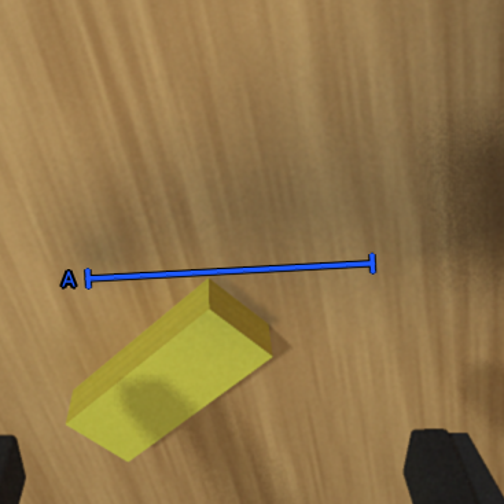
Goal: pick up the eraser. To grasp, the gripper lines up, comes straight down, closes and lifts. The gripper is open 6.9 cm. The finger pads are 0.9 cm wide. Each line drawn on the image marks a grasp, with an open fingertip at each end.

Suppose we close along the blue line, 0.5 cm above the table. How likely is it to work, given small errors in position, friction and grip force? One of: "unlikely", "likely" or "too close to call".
unlikely
